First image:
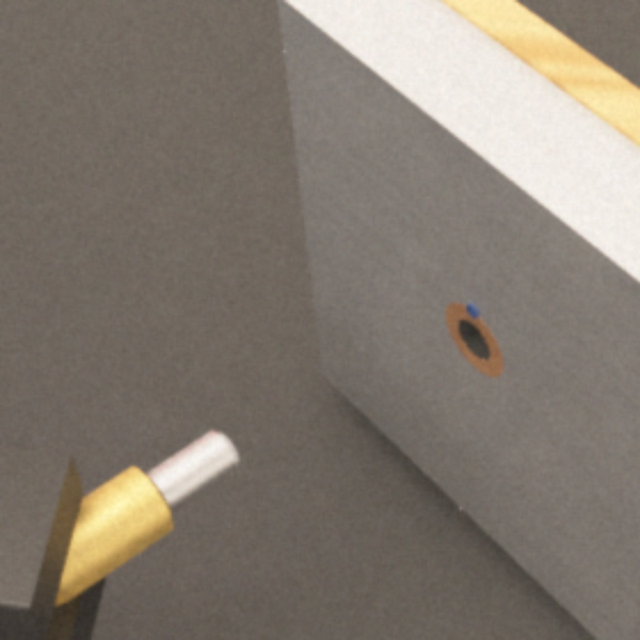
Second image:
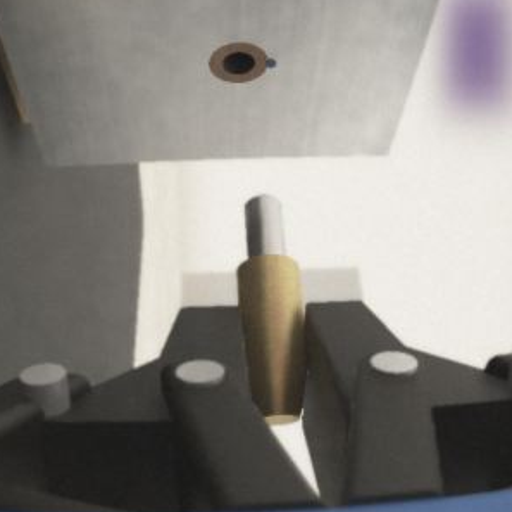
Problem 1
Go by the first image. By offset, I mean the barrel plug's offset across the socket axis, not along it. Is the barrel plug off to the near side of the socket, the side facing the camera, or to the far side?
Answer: far
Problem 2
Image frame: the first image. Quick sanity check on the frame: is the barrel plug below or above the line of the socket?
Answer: Above
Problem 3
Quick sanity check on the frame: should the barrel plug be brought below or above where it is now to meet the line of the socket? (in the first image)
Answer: Below
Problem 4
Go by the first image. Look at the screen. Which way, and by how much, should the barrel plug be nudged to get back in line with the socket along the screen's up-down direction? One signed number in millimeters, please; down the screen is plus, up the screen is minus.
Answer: +6.0 mm
